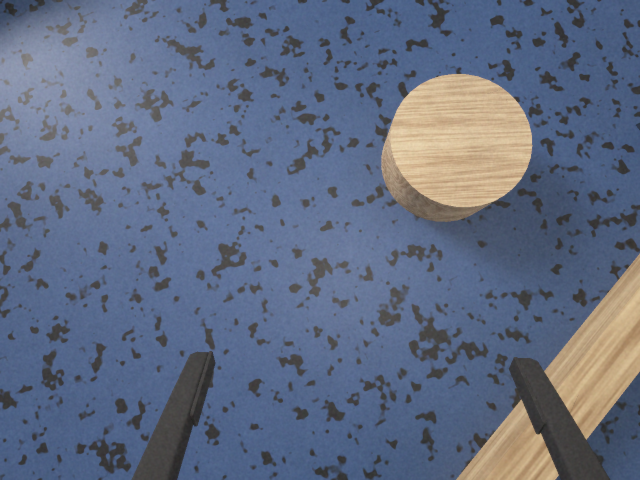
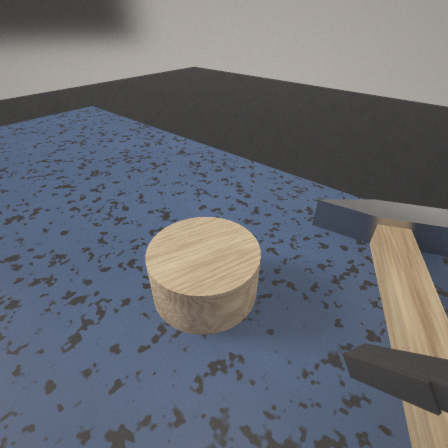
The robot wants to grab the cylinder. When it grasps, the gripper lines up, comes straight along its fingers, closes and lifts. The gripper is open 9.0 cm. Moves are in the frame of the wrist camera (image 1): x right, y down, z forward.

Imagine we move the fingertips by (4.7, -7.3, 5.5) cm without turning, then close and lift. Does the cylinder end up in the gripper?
Yes

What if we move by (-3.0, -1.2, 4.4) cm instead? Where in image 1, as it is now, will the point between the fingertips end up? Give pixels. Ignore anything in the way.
(278, 299)

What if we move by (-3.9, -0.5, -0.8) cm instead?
(225, 352)
